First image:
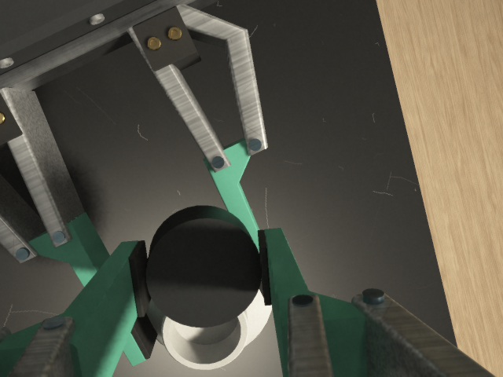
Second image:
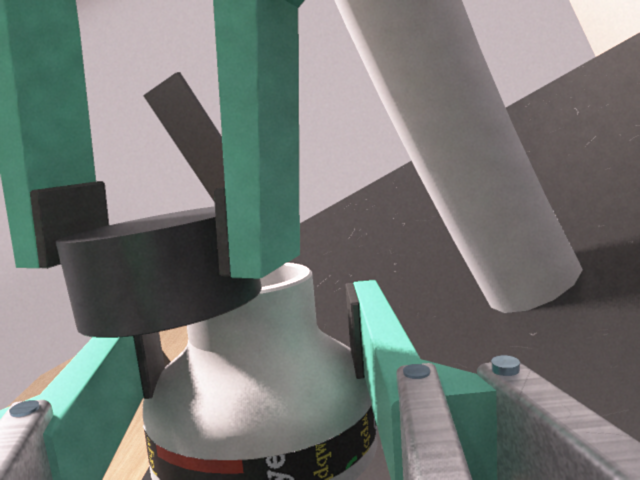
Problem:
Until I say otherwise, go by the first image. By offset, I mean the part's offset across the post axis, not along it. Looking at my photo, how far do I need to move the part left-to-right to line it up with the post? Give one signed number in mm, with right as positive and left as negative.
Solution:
+2.6 mm

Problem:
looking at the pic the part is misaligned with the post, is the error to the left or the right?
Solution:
to the left

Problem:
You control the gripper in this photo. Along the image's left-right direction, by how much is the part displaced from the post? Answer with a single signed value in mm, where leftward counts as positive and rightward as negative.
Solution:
+2.6 mm

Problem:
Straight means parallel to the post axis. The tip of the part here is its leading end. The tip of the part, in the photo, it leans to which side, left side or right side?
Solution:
left

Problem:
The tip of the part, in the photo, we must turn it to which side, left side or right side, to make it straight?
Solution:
right

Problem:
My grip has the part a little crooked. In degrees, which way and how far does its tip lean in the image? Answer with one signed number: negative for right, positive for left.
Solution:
5°

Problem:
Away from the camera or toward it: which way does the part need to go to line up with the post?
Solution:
away

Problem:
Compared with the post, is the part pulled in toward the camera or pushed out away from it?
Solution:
Pulled in

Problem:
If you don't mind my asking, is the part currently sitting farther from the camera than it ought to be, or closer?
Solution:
closer
